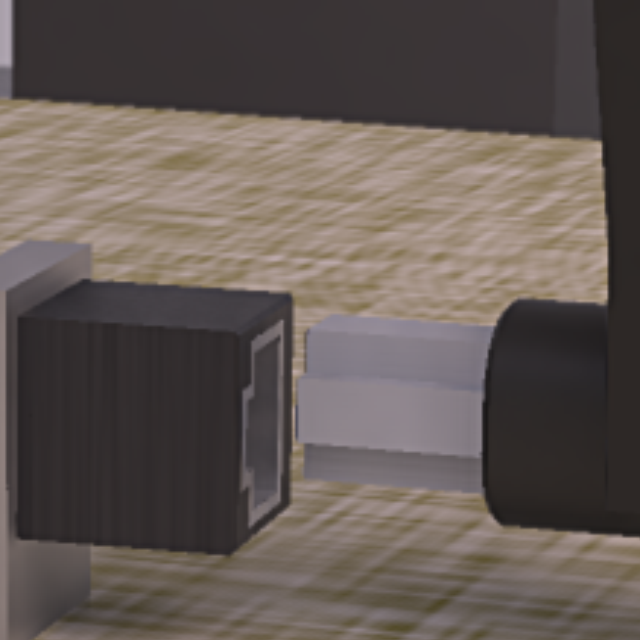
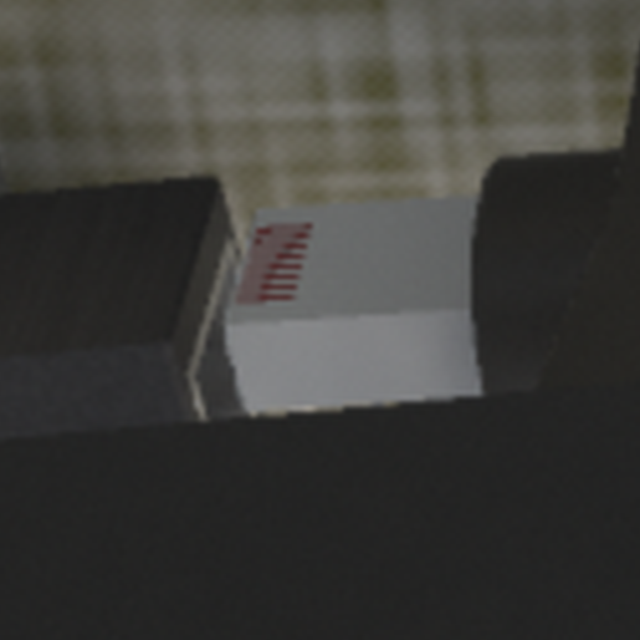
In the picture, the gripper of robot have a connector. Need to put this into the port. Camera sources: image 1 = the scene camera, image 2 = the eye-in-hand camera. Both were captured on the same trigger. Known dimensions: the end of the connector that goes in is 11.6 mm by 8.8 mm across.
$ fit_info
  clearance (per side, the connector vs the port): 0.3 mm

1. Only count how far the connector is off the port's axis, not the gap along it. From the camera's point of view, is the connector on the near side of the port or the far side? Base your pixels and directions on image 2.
The near side.
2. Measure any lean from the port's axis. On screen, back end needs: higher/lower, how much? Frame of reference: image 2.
Higher, 2°
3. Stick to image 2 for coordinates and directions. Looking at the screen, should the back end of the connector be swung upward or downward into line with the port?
upward
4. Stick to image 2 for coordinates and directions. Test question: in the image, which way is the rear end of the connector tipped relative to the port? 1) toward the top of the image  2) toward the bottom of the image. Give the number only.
2
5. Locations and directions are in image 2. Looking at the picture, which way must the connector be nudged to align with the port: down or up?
Down
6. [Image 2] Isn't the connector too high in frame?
Yes
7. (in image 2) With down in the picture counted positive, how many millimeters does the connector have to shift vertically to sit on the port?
3 mm
